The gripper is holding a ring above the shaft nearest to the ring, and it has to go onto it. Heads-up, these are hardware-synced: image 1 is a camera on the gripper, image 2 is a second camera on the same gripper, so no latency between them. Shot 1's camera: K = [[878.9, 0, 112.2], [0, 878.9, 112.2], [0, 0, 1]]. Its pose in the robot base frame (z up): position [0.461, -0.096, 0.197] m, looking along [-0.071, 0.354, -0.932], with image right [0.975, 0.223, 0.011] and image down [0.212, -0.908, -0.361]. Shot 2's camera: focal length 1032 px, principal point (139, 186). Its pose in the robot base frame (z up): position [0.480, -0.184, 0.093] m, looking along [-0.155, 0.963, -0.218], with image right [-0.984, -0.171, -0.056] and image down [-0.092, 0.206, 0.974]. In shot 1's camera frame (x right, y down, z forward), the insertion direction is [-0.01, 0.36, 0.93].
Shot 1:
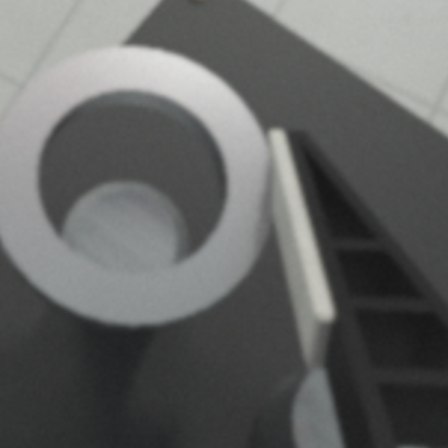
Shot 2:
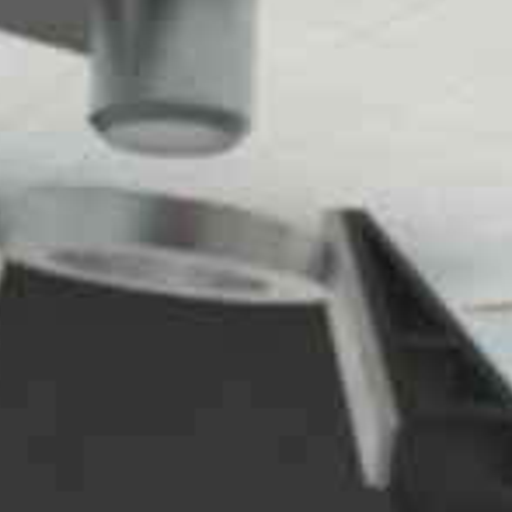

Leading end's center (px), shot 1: (128, 189)
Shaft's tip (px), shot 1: (125, 239)
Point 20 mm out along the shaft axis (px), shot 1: (129, 206)
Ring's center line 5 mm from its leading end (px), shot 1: (132, 179)
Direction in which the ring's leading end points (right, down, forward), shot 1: [-0.10, 0.37, 0.92]
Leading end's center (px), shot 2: (164, 226)
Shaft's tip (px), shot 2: (169, 141)
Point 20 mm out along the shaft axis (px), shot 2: (161, 303)
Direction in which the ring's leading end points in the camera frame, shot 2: [0.14, -0.97, 0.20]
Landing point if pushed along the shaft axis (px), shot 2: (168, 152)
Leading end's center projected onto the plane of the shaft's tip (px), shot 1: (127, 206)
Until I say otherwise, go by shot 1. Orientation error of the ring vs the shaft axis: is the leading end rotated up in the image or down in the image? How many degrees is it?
Down, 1°
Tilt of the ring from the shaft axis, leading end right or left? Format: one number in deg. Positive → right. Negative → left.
-5
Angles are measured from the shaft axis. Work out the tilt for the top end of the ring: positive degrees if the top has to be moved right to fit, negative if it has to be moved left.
-5°
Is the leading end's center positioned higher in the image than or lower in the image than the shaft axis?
Higher
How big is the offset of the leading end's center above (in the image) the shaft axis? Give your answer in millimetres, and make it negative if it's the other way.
+5.5
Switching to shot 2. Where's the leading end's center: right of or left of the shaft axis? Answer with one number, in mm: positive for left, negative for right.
+0.1
